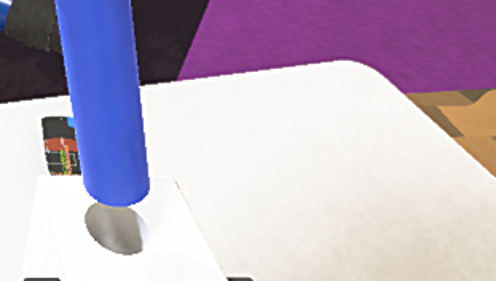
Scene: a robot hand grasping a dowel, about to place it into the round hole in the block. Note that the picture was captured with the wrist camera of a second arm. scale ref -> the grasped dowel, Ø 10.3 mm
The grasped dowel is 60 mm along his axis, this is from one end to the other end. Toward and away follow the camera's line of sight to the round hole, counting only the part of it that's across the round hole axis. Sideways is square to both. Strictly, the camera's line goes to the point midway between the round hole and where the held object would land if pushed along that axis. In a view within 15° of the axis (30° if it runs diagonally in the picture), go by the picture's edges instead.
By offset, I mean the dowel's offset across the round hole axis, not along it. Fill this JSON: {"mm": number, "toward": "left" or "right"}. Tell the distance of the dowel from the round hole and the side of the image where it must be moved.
{"mm": 2, "toward": "right"}
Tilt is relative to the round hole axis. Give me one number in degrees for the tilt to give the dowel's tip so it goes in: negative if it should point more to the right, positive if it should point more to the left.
+16°
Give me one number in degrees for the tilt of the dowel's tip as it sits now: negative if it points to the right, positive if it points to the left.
-16°
